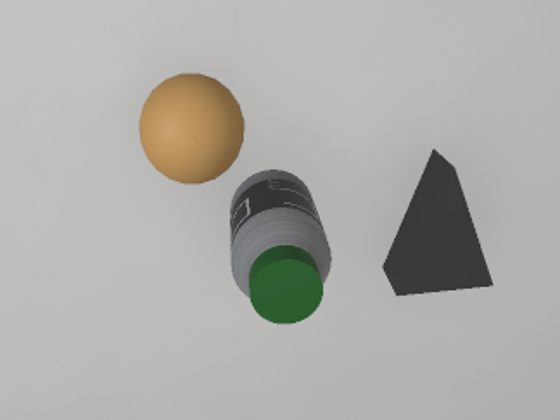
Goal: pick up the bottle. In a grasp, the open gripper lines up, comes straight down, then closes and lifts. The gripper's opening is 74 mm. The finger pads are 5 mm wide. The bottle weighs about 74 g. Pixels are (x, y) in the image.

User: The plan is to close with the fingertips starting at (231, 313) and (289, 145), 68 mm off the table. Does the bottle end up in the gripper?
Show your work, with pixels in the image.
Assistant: Way in: clear.
The fingers overlap it by 21 mm from their tips.
They meet a corner or a slope.
That's too steep for friction to hold.
Answer: No.
